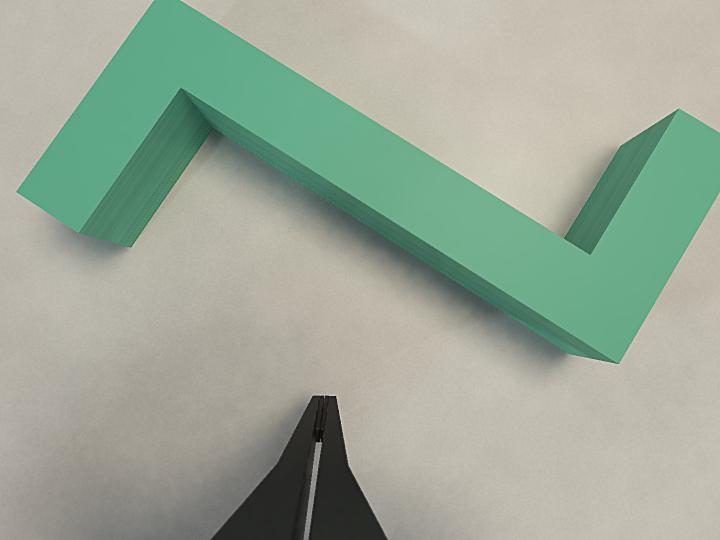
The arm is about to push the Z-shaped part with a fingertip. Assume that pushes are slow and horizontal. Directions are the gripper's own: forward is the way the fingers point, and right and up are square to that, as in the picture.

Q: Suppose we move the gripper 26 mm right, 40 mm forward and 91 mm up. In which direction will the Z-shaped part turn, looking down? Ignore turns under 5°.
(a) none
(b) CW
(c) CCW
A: c

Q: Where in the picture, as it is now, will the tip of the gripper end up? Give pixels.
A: (415, 87)
